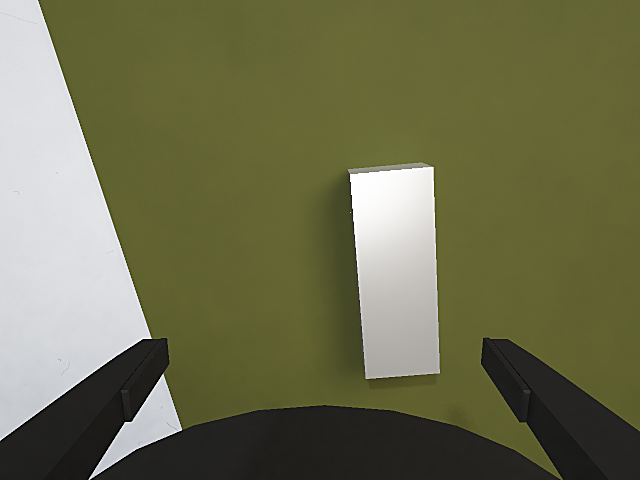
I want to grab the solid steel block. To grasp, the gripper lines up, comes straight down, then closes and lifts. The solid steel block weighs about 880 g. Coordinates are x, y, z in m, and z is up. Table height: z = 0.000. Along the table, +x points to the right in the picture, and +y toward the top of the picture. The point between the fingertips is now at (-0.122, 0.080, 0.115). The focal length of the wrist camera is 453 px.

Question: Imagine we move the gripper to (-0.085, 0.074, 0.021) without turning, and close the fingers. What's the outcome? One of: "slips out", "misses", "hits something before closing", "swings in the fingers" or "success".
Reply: success
